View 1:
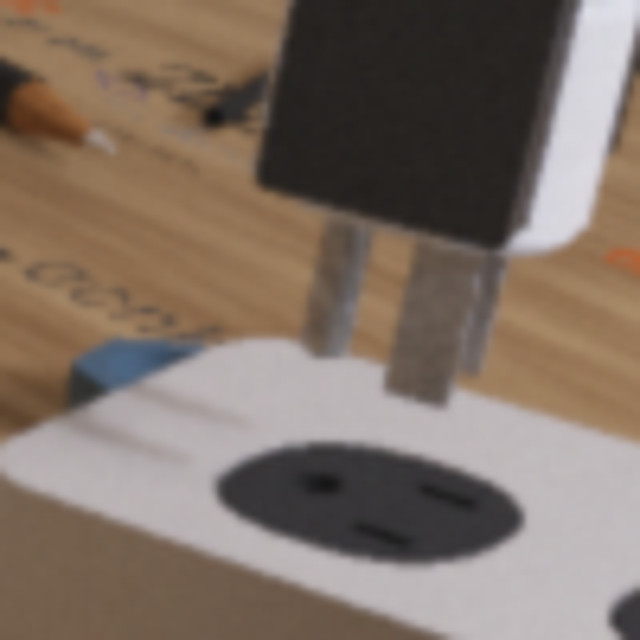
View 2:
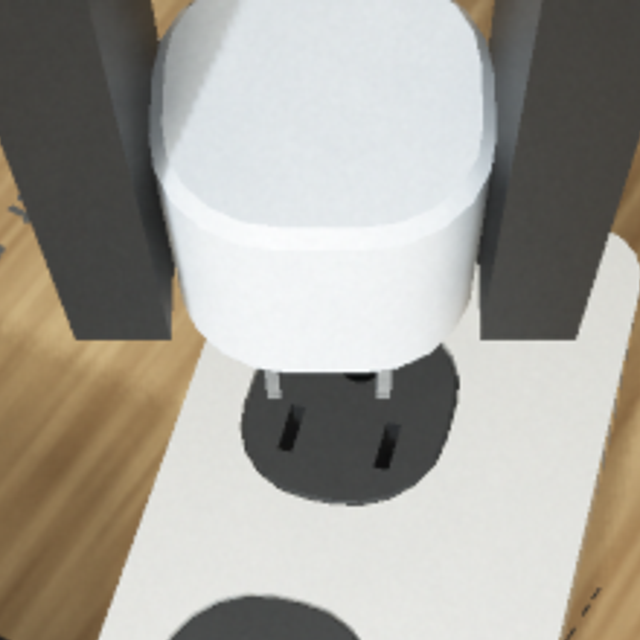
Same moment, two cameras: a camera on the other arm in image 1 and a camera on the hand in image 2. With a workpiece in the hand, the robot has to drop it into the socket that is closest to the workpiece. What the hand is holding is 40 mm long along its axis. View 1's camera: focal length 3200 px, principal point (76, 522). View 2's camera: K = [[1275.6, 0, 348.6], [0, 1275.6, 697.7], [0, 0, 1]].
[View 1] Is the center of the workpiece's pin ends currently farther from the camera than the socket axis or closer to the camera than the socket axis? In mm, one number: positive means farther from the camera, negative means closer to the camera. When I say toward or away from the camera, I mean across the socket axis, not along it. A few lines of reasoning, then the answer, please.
View 1: tip at (380, 369), socket at (368, 499)
View 2: tip at (329, 337), socket at (349, 403)
Let g be the gap along the axis, d the offset away from view 1's camera, and s the offset to the right in view 1
s ≈ -0.3 mm
In view 1 it looks 12.4 mm out along the axis: 0.92 g + 0.39 d = 12.4
In view 2 it looks -1.2 mm across the axis (right is positive): 0.99 d + 0.1 s = -1.2
Solving: g = 14.0 mm, d = -1.2 mm
Final answer: -1.2
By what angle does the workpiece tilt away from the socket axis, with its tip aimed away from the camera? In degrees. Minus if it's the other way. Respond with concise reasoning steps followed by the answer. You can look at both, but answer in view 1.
Tip at (380, 369)
10 mm back along its center line: (403, 269)
If it were straight, that would be at (392, 269)
The difference has a component of 2.3 px farther from the camera
At about 3.45 px/mm, that's 2.3 / 3.45 = 0.7 mm
Its rear end leans asin(0.7 / 10) = 4° that way, so its tip points closer to the camera
Final answer: -4
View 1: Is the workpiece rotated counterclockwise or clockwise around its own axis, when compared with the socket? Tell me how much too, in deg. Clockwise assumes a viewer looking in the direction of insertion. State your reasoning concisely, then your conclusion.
Across its tip, its midline runs from (298, 346) to (463, 392)
Matched to the socket, that would run from (307, 342) to (454, 397)
So it's rolled about 15° counterclockwise
Final answer: 15° counterclockwise
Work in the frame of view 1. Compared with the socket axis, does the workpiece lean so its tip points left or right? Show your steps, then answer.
Tip at (380, 369)
10 mm back along its center line: (403, 269)
If it were straight, that would be at (392, 269)
The difference has a component of 10.8 px right
At about 10.76 px/mm, that's 10.8 / 10.76 = 1.0 mm
Its rear end leans asin(1.0 / 10) = 6° that way, so its tip points left
Final answer: Left
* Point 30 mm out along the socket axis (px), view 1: (403, 204)
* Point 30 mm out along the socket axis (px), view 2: (325, 244)
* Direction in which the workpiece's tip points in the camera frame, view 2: [0.00, 0.27, 0.96]
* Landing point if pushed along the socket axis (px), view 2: (340, 403)
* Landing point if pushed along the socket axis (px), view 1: (364, 504)
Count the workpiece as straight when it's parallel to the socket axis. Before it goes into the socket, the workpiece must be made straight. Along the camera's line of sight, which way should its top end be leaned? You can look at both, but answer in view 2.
Away from the camera
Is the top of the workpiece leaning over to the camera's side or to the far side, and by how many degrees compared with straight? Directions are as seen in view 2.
To the camera's side, 5 degrees.
